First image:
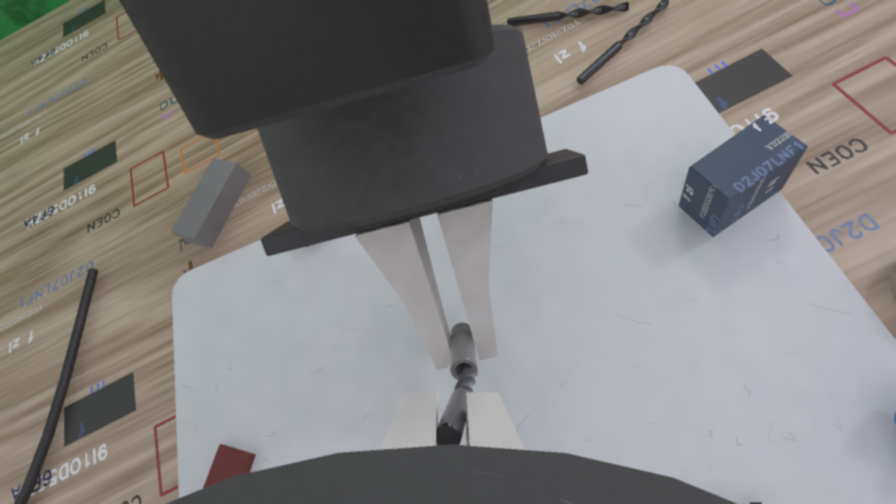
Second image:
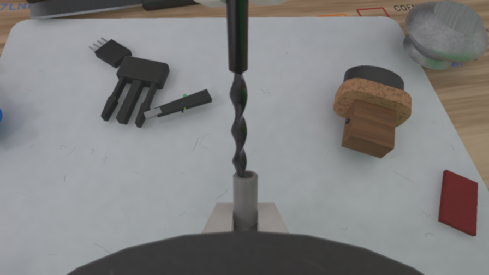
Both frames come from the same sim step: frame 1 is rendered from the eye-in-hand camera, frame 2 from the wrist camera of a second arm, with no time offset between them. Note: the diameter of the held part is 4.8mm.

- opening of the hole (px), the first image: (464,370)
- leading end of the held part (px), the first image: (470,370)
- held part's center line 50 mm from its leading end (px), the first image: (455,414)
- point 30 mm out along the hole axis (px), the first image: (466,434)
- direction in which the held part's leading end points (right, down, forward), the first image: [0.10, 0.05, 0.99]
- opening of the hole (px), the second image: (245,174)
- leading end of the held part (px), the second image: (239,172)
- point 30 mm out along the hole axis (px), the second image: (245,82)
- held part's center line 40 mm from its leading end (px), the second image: (238,52)
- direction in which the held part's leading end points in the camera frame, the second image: [-0.01, 0.77, 0.63]
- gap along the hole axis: 1 mm
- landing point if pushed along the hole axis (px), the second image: (239,174)
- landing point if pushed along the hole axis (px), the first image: (470,368)
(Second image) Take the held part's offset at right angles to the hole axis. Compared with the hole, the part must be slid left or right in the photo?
Right
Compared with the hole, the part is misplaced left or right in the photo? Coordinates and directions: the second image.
Left
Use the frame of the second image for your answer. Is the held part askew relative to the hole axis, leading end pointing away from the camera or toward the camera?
away
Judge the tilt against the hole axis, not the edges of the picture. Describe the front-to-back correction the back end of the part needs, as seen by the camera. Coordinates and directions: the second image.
Leaning away from the camera
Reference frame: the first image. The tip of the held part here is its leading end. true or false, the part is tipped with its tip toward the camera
false
